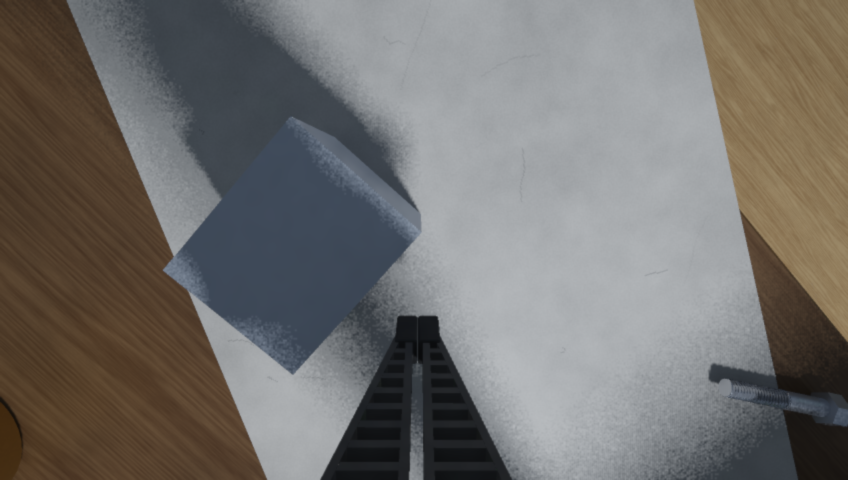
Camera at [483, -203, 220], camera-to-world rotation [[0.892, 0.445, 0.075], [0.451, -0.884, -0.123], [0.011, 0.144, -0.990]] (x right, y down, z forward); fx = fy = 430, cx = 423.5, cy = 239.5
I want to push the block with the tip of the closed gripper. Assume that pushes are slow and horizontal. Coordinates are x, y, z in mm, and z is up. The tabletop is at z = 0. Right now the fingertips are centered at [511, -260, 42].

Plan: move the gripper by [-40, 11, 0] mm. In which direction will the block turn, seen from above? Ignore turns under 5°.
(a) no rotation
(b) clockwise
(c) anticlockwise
a

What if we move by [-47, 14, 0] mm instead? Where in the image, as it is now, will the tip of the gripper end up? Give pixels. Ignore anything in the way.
[332, 250]

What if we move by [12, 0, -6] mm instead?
[442, 334]
